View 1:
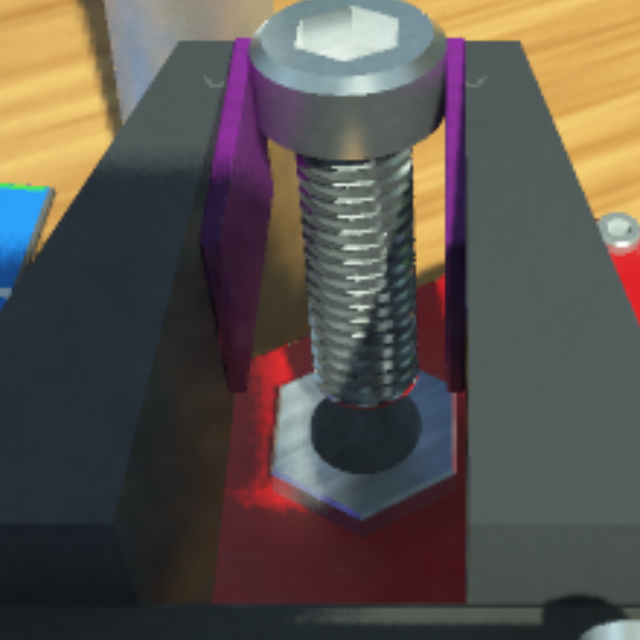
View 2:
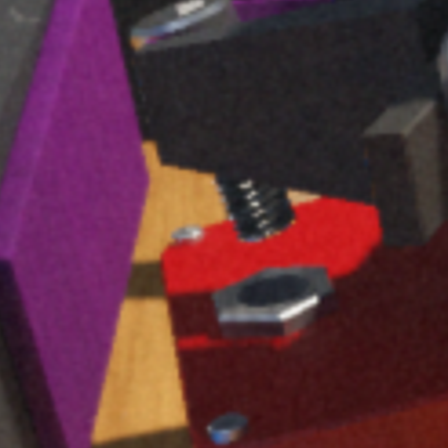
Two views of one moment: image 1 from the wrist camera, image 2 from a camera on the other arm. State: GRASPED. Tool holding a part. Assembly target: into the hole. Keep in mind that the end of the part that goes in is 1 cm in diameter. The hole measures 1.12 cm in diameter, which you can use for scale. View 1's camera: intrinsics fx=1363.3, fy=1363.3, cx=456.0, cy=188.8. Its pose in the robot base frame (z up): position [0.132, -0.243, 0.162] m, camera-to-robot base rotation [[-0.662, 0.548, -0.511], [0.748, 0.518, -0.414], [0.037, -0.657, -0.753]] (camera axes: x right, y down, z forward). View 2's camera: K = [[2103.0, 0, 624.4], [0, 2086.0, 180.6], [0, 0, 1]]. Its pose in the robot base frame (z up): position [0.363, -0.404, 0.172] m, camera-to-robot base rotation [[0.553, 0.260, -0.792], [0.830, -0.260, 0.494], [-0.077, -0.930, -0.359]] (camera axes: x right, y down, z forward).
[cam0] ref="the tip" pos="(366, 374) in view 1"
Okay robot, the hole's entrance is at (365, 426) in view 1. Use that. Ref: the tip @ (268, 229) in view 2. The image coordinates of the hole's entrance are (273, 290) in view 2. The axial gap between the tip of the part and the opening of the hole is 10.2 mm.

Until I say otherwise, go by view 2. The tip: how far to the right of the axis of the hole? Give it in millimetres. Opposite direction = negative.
1.4
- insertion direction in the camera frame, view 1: [0.00, 0.70, 0.71]
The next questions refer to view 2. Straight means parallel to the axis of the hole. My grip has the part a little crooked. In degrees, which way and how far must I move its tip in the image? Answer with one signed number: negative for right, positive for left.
8.7°
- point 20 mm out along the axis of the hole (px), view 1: (354, 295)
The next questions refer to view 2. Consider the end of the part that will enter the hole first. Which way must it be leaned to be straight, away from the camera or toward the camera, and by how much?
Away from the camera, 4.7°
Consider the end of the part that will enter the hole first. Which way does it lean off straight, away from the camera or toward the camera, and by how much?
Toward the camera, 4.7°
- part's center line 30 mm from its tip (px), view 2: (193, 49)
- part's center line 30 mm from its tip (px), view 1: (351, 99)
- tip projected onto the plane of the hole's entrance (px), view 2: (282, 288)
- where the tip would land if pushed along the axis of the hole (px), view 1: (371, 437)
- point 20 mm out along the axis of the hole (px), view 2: (244, 171)
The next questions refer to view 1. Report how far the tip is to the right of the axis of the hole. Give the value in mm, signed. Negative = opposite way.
0.5
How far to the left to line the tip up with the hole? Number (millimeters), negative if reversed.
0.5
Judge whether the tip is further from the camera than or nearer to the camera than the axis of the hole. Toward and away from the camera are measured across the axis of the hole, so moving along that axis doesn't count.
nearer
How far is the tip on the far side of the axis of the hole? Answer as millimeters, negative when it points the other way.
-1.3
